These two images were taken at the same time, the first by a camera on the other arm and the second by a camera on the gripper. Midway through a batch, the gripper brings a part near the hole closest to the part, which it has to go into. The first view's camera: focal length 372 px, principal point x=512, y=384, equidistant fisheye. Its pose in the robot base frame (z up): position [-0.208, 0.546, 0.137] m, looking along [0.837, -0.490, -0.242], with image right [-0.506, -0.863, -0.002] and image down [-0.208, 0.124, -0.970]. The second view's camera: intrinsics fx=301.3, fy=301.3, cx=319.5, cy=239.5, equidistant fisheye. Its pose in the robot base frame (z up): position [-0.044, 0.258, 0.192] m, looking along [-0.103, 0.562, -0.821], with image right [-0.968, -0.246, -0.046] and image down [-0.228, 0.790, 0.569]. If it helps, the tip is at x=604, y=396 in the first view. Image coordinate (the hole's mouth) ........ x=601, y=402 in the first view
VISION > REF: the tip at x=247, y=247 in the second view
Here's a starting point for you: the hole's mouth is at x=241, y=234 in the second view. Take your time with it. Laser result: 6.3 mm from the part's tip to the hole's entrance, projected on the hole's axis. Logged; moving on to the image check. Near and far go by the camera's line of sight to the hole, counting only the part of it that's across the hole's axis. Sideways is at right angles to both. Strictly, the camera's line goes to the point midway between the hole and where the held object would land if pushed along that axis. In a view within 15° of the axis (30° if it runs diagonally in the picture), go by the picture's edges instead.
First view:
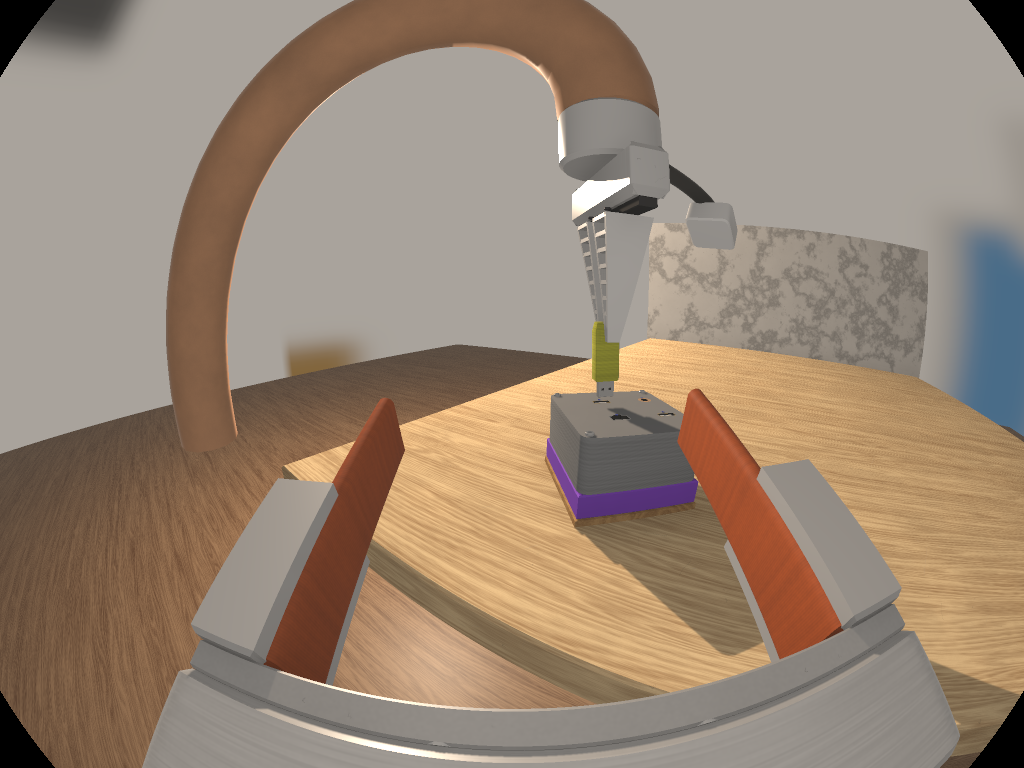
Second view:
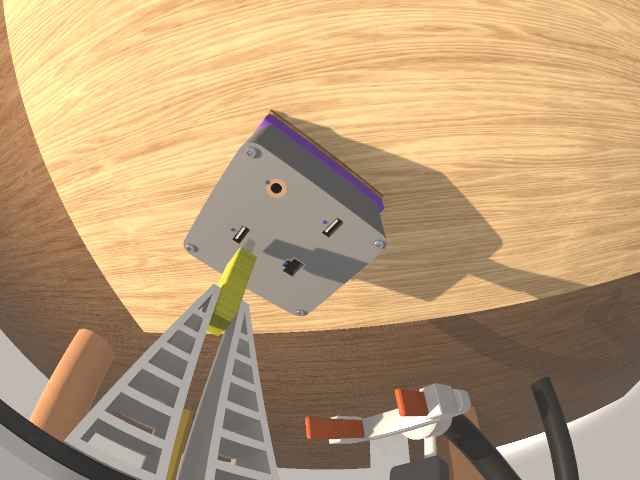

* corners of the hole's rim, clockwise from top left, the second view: x=242, y=224, x=250, y=229, x=239, y=244, x=232, y=239
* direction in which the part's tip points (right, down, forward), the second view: [0.07, -0.59, 0.80]

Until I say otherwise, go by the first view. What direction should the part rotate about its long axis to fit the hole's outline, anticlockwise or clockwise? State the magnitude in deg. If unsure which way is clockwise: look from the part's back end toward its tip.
0°

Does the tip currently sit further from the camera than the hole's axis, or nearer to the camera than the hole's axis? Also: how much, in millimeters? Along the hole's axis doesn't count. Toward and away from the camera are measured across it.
6 mm nearer

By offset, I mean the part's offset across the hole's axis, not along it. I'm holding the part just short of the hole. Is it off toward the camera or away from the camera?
It's off toward the camera.
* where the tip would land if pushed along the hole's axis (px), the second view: x=250, y=240
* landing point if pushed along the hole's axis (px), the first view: x=604, y=404
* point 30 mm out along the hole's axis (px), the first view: x=603, y=362
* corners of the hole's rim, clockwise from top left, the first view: x=592, y=401, x=608, y=400, x=610, y=402, x=594, y=403

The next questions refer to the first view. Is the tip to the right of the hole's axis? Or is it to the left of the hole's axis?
right

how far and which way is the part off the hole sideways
2 mm right
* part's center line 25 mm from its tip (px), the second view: x=234, y=278
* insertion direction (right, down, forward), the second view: [0.05, -0.57, 0.82]
